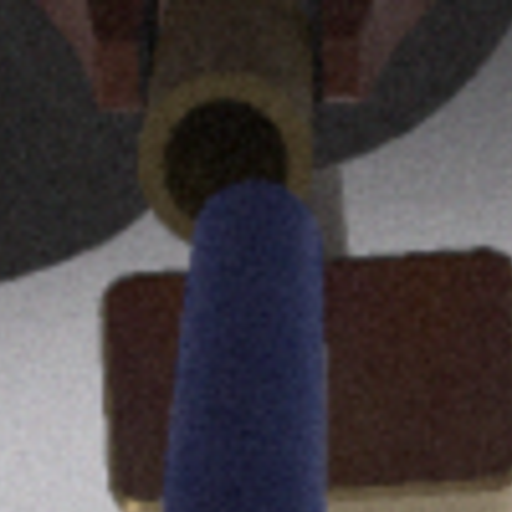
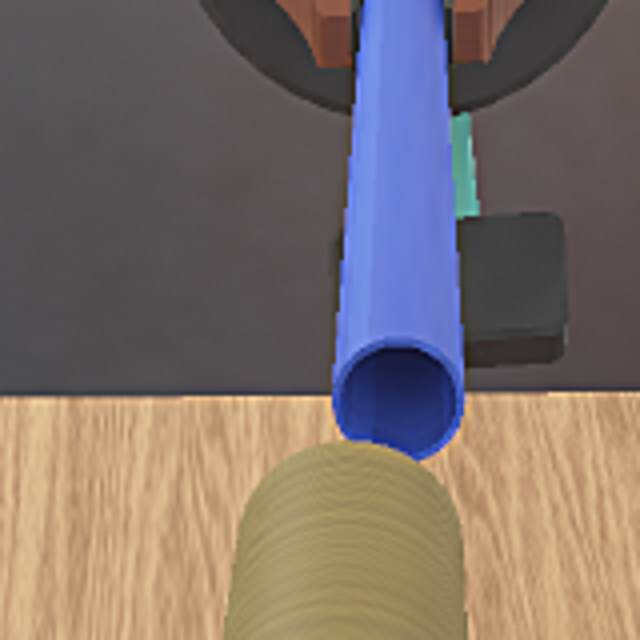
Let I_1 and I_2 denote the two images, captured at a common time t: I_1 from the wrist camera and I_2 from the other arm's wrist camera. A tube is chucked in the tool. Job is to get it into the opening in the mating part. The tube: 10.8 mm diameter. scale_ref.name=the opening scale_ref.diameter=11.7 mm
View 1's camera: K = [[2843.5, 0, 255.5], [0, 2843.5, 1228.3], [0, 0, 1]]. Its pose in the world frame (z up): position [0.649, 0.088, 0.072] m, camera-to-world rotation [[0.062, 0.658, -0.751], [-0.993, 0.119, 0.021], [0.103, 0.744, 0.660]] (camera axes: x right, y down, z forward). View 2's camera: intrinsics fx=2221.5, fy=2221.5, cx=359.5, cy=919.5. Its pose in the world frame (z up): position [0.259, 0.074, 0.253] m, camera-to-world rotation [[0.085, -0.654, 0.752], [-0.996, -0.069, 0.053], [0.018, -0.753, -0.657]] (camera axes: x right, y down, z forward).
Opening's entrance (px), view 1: (225, 165)
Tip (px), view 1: (256, 249)
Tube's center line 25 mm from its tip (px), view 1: (252, 346)
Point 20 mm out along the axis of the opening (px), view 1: (220, 228)
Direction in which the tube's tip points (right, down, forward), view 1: [0.01, -0.57, 0.82]
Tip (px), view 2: (398, 401)
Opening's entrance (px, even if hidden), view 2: (350, 548)
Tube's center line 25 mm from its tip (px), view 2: (399, 298)
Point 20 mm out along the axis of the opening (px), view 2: (356, 437)
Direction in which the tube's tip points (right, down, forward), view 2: [-0.02, 0.56, -0.83]
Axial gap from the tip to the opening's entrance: 29 mm
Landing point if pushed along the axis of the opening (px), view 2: (397, 554)
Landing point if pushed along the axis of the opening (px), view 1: (261, 156)
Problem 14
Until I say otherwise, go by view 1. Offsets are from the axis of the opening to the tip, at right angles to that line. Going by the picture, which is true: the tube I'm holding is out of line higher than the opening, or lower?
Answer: higher
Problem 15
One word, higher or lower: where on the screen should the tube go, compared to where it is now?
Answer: lower
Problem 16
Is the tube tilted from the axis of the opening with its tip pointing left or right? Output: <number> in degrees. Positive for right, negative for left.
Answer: 0.0
